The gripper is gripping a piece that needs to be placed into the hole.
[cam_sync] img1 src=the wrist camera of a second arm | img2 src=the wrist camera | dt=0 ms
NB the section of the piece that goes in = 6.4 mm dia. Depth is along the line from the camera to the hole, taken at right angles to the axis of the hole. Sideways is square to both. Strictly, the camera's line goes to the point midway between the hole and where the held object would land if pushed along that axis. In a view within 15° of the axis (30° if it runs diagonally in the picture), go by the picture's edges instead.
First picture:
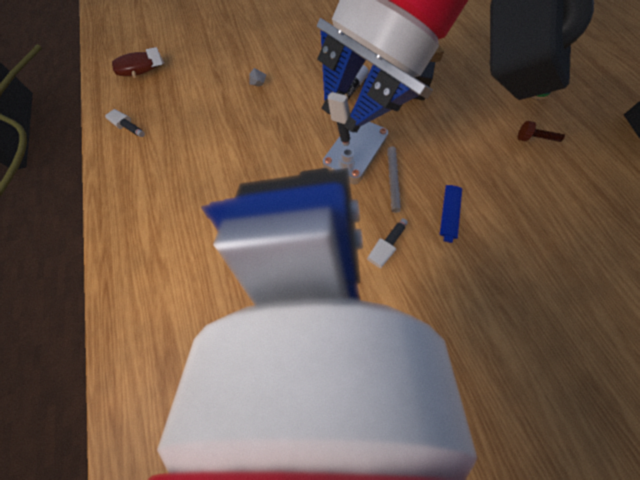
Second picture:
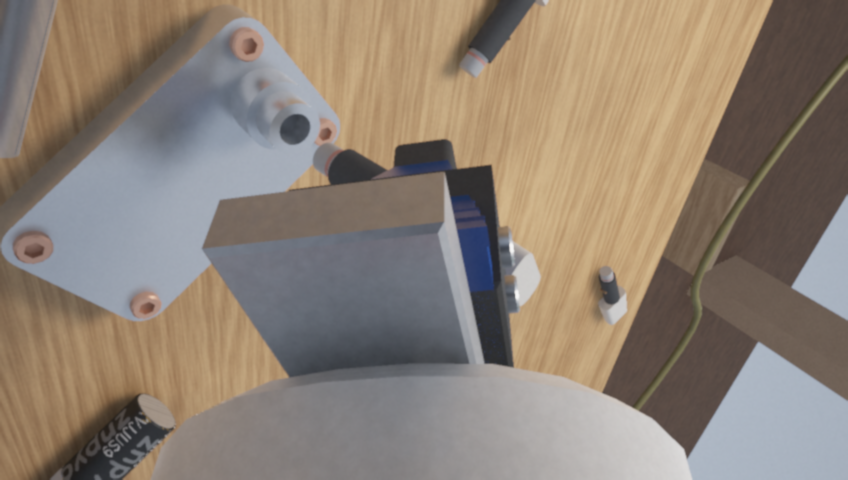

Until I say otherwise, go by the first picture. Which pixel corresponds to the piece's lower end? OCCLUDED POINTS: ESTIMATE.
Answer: (346, 143)

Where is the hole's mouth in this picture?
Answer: (347, 152)

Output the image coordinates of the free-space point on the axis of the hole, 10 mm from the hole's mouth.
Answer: (348, 144)

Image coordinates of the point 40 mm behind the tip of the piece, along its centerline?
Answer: (339, 107)

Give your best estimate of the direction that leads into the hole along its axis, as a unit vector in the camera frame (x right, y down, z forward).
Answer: [0.01, 0.41, 0.91]

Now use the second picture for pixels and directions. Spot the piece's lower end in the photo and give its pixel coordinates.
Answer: (324, 156)

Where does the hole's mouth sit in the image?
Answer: (295, 129)

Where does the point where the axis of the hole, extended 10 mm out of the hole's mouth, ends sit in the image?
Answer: (317, 149)

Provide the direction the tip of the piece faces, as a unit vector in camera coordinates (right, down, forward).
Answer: [-0.74, -0.47, 0.48]

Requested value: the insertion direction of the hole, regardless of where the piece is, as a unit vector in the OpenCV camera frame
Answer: [-0.58, -0.52, 0.63]

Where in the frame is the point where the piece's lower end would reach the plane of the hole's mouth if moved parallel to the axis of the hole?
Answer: (301, 136)

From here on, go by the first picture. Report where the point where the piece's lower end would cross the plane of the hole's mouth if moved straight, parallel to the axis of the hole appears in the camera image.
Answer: (345, 151)

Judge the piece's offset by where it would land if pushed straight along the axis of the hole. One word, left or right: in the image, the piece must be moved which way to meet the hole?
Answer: right

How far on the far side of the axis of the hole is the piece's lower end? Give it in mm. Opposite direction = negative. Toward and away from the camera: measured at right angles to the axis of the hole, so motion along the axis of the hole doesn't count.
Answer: 1

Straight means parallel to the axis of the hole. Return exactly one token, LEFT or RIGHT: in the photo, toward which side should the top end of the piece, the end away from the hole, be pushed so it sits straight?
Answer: RIGHT

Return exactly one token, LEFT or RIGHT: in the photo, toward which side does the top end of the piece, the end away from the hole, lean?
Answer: LEFT

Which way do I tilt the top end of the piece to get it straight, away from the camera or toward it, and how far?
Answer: Away from the camera, 4 degrees
